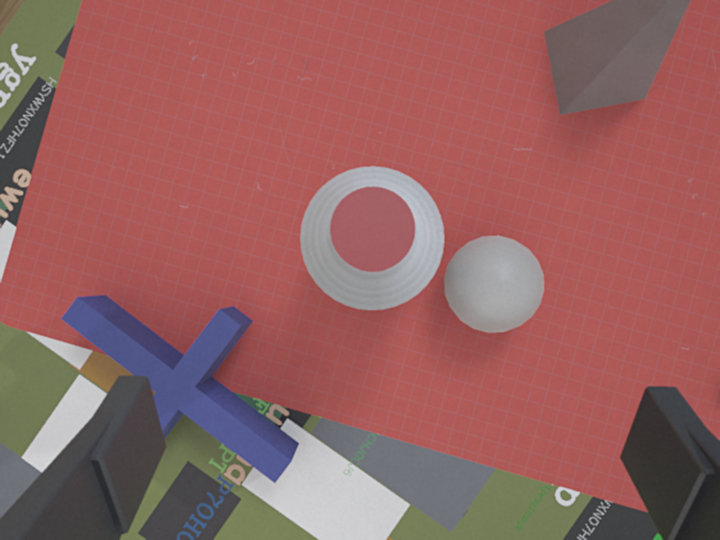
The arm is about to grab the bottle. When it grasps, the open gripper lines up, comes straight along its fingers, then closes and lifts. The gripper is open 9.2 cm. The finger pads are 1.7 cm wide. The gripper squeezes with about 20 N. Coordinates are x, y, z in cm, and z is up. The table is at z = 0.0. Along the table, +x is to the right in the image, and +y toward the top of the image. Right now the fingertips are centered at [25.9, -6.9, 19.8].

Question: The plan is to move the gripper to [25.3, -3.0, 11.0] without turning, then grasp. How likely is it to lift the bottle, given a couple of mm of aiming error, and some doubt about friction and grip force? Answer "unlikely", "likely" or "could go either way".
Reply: likely
